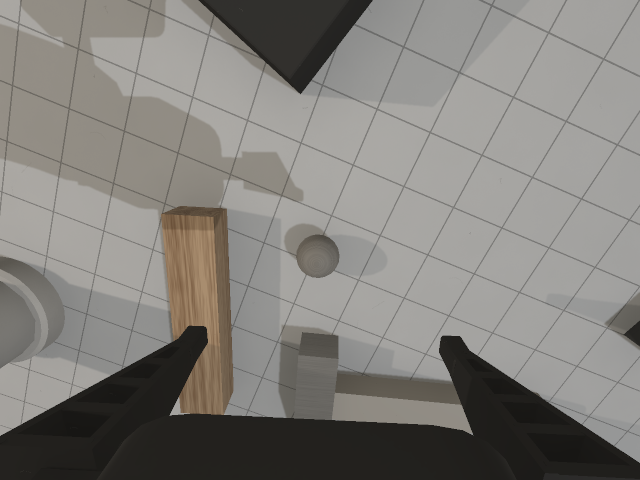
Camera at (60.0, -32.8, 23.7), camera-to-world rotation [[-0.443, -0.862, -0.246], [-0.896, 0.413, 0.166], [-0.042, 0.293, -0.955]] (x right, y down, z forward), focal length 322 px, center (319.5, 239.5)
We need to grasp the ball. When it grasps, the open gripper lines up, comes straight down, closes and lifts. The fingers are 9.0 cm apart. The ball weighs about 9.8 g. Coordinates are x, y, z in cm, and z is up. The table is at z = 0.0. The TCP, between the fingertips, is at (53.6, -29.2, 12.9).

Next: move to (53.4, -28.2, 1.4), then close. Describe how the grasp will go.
It's held firmly, and lifts cleanly.

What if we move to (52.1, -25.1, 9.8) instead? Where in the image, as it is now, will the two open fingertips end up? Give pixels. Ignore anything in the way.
(179, 350) and (353, 358)

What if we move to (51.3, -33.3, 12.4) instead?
(328, 334) and (557, 343)
